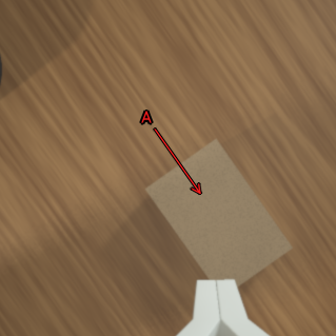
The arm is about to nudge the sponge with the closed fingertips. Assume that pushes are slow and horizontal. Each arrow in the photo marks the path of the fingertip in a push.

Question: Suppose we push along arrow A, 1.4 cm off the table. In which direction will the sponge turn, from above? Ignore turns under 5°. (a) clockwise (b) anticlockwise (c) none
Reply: c
